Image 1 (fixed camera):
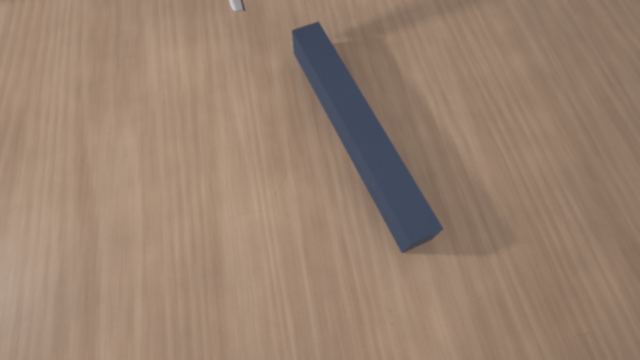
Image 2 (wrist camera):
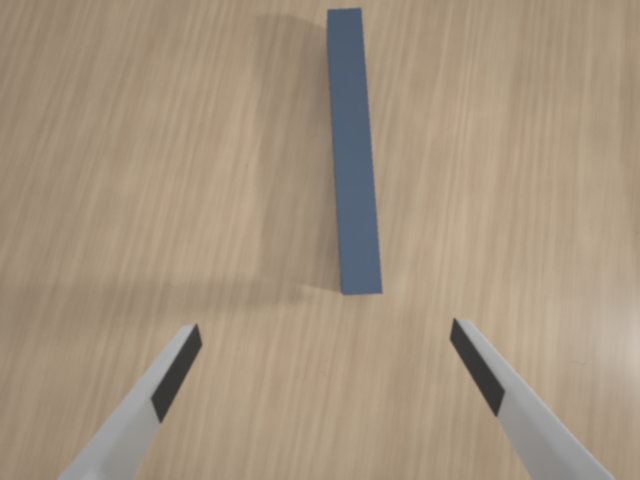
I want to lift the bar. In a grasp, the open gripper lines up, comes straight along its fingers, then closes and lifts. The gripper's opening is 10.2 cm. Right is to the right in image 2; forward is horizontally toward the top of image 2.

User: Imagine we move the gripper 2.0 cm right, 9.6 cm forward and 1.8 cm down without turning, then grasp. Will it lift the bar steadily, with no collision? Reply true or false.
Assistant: true
